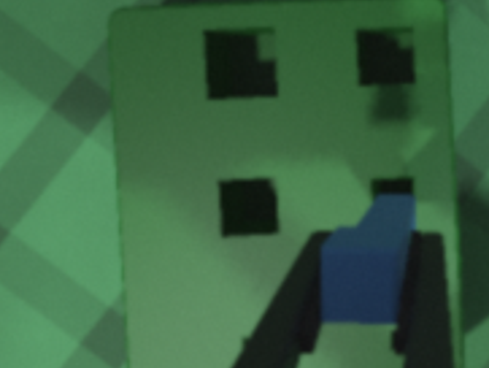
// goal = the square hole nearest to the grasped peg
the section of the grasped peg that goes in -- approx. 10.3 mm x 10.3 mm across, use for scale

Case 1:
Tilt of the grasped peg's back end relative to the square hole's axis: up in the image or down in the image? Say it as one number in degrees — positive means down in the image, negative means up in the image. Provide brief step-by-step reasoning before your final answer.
Tip at (397, 214)
50 mm back along its center line: (368, 270)
If it were straight, that would be at (380, 259)
The difference has a component of 11.1 px down in the image
At about 5.01 px/mm, that's 11.1 / 5.01 = 2.2 mm
Its back end leans asin(2.2 / 50) = 3° that way, so its tip points up in the image
Answer: 3

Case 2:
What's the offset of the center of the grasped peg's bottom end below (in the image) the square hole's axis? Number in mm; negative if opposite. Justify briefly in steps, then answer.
Tip at (397, 214), square hole at (393, 198)
Gap along the axis ≈ 13.9 mm
Pushed straight in, it lands at (400, 205)
Its miss has a component of 7.1 px down in the image
Scale that way ≈ 3.48 px/mm
Offset = 7.1 / 3.48 = 2.0 mm
Answer: 2.0

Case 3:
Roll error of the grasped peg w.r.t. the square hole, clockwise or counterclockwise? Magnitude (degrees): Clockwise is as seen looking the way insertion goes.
4° clockwise
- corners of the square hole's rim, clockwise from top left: (371, 179), (412, 177), (414, 217), (373, 220)
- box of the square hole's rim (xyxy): [371, 177, 414, 220]
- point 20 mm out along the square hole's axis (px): (387, 210)
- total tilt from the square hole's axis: 4°
